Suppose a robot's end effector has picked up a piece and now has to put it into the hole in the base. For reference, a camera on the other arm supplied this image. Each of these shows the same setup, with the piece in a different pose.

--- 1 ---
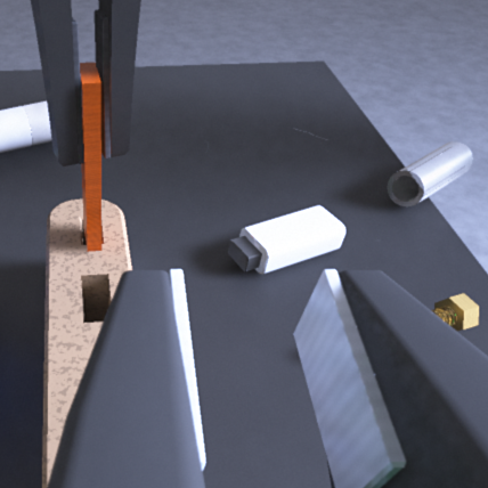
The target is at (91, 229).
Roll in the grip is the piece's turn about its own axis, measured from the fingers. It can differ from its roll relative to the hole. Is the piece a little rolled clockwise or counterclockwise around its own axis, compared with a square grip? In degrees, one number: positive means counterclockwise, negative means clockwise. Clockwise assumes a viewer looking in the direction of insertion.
-11.5
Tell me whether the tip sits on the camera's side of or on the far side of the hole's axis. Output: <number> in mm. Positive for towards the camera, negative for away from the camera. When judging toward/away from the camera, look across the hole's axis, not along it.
5.3
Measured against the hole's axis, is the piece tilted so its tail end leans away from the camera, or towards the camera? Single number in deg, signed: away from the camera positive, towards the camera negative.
0.0
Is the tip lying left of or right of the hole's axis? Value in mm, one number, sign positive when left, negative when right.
-0.3

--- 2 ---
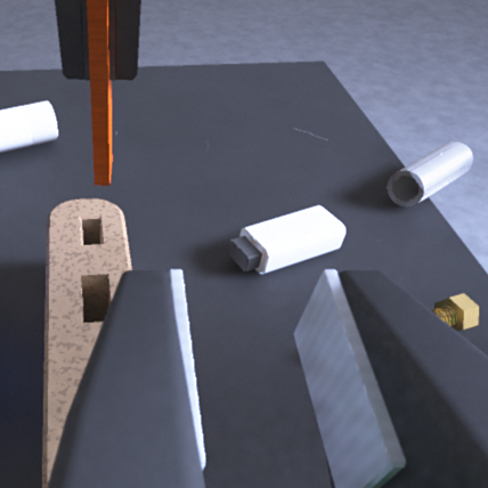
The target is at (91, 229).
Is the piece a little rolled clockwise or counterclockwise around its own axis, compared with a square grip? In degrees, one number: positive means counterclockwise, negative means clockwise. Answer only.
0.0
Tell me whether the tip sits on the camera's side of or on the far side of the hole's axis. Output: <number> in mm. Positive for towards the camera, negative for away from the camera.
-0.1
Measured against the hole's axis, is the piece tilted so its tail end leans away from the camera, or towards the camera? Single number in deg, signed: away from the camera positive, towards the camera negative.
-2.5
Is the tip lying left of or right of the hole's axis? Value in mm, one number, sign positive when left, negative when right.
-4.7

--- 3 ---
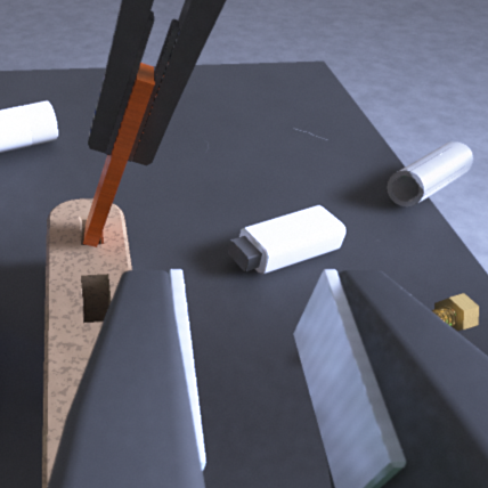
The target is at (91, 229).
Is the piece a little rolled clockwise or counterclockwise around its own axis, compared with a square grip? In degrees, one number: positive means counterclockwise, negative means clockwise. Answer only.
0.0
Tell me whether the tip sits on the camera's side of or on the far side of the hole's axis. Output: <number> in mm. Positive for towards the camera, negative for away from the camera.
4.0
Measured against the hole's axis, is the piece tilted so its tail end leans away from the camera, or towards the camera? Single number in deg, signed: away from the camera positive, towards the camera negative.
1.1

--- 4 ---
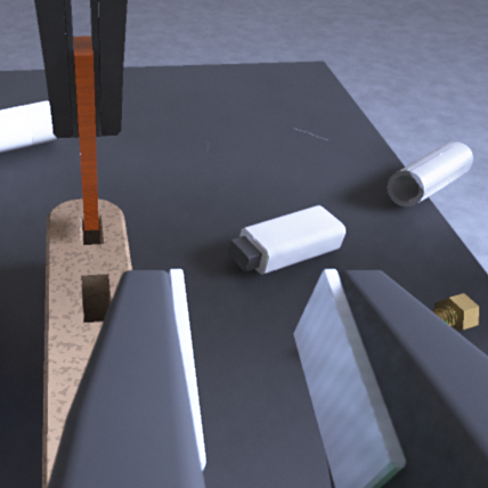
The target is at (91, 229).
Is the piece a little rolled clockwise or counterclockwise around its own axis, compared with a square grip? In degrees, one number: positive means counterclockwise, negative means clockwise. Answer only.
0.0
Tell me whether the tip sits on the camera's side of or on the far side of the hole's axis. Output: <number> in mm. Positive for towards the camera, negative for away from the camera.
0.0
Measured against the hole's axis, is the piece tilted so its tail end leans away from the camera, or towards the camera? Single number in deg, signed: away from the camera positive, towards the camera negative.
0.0
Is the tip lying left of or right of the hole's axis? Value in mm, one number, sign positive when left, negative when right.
0.0

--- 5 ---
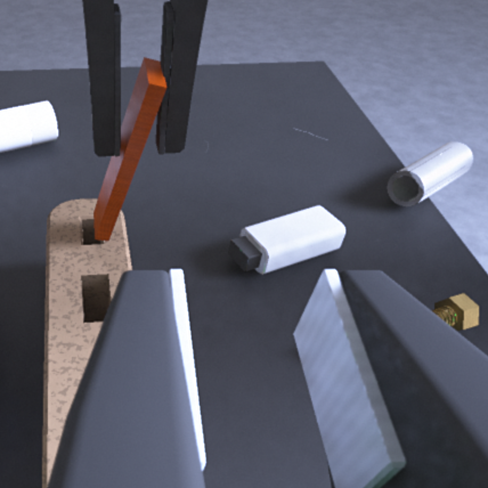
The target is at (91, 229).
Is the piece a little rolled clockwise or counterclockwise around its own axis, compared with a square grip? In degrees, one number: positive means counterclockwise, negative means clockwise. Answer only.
-0.8
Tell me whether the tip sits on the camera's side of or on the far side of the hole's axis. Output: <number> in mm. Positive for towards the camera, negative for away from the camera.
2.6
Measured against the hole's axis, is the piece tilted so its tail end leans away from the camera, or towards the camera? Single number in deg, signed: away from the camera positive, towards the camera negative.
-5.6
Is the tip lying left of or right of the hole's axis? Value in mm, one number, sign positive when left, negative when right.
-3.4

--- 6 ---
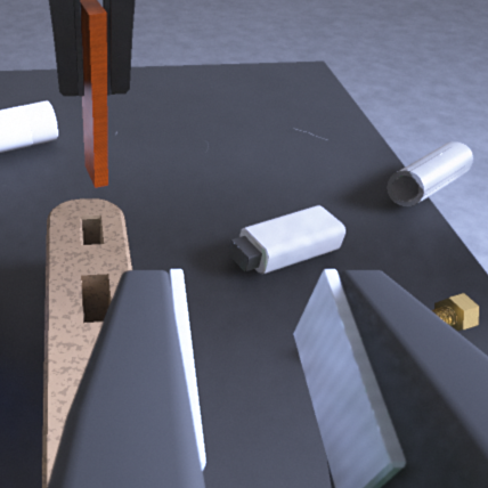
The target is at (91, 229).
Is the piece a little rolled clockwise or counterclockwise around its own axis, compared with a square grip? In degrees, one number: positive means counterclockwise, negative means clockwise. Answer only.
12.5
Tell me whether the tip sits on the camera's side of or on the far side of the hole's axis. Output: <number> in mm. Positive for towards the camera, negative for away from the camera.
-17.5
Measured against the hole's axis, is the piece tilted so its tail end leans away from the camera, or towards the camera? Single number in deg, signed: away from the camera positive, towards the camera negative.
-3.3
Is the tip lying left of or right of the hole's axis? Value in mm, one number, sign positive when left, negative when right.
-2.6

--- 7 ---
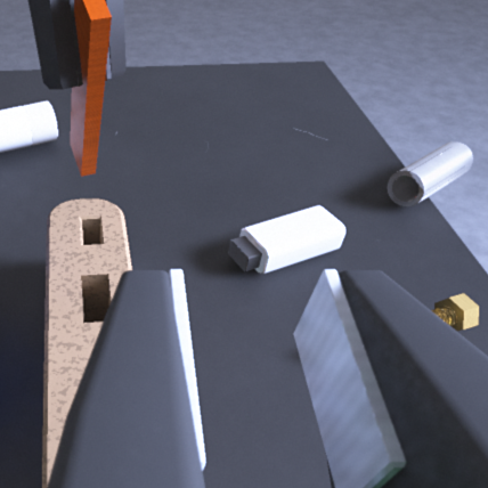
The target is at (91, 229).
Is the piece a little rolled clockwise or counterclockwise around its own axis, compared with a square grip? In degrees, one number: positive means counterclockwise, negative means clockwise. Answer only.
-21.5
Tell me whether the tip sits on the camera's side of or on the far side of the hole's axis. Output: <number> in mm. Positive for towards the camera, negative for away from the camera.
-6.7
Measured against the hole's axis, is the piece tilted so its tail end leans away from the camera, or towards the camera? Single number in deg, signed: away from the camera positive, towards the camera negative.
-21.0
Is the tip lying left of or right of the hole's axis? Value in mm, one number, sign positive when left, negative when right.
1.8

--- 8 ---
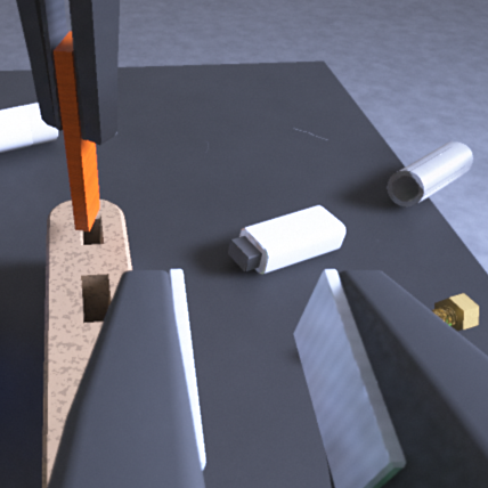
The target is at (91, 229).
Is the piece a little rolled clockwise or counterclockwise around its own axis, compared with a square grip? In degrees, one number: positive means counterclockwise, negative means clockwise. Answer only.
24.3
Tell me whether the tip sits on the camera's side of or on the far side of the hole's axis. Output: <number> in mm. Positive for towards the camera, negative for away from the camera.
4.0
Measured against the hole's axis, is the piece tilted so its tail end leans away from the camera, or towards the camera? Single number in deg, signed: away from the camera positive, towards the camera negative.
-0.1
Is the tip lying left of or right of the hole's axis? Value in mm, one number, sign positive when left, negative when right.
1.1
